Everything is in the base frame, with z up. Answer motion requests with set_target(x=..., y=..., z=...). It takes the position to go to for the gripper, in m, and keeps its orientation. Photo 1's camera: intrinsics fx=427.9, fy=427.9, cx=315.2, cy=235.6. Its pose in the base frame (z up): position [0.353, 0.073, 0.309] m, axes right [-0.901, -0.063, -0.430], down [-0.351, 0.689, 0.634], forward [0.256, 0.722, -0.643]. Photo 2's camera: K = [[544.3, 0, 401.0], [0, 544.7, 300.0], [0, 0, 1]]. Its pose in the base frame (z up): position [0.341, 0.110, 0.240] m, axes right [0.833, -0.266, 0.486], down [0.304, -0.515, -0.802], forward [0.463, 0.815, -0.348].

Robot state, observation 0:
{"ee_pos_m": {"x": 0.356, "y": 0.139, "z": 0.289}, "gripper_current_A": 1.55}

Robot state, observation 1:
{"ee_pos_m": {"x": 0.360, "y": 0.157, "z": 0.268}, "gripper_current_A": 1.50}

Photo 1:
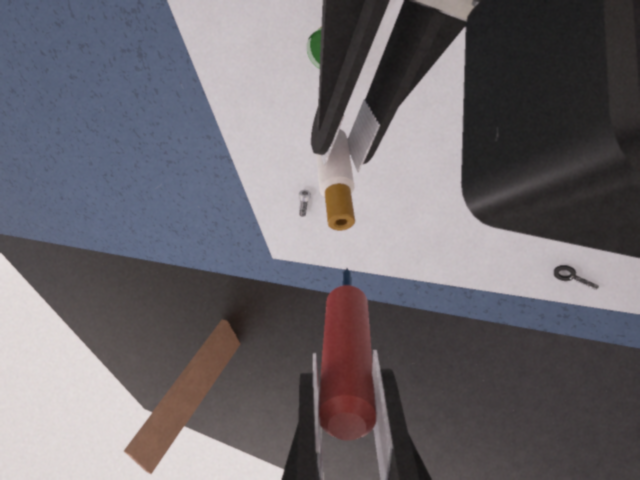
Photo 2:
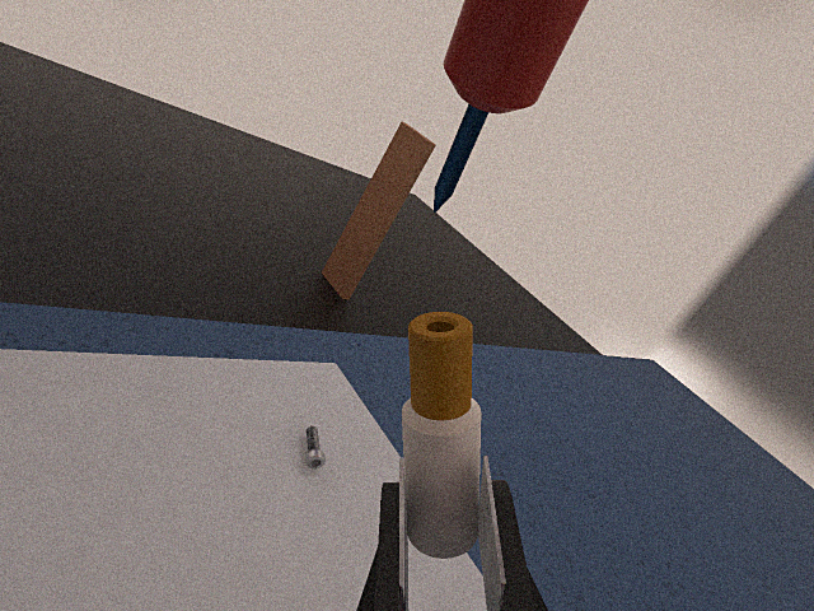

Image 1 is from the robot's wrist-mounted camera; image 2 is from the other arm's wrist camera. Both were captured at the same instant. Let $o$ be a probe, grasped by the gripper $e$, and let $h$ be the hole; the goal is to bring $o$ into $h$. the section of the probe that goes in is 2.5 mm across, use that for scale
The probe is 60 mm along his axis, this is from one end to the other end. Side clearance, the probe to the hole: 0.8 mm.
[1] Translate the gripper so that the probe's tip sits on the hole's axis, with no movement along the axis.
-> set_target(x=0.360, y=0.156, z=0.268)

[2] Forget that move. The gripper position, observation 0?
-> {"x": 0.356, "y": 0.139, "z": 0.289}

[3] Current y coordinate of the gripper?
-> 0.157 m

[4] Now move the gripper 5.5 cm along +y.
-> set_target(x=0.360, y=0.212, z=0.268)
